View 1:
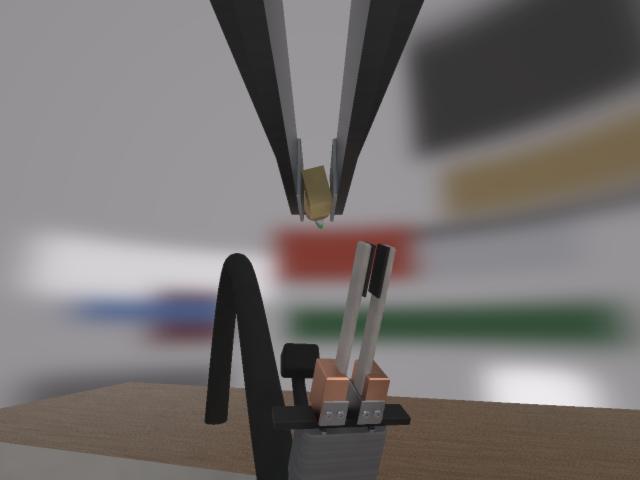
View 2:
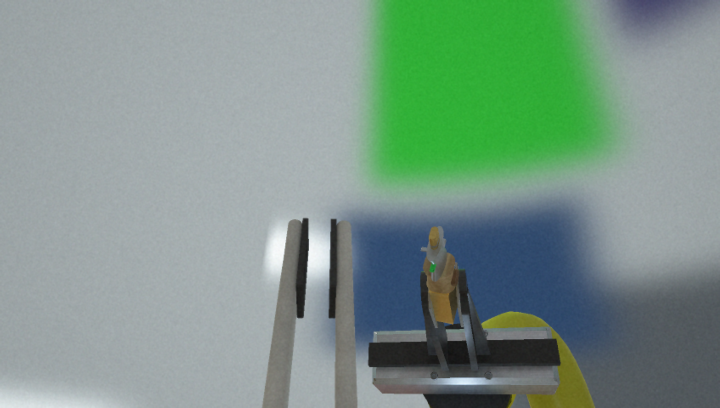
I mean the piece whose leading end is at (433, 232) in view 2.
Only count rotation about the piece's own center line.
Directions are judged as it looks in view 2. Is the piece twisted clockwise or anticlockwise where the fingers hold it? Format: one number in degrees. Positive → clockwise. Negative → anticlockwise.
14

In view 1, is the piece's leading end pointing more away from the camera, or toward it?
away

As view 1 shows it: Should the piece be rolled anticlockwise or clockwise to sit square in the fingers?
clockwise
